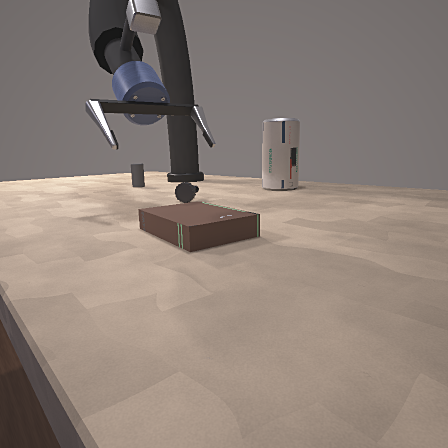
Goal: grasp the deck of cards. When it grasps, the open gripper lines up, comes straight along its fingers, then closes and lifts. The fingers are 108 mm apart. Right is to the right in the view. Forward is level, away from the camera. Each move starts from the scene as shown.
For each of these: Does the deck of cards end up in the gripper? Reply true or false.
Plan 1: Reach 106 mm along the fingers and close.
true
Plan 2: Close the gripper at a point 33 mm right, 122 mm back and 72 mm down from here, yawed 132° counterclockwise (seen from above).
false
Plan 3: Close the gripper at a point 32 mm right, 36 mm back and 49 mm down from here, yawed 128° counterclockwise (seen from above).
false
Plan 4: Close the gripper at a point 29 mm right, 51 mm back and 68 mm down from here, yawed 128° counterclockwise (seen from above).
false
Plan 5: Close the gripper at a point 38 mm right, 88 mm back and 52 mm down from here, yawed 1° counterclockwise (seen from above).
false
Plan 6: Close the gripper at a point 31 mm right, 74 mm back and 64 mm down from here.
true
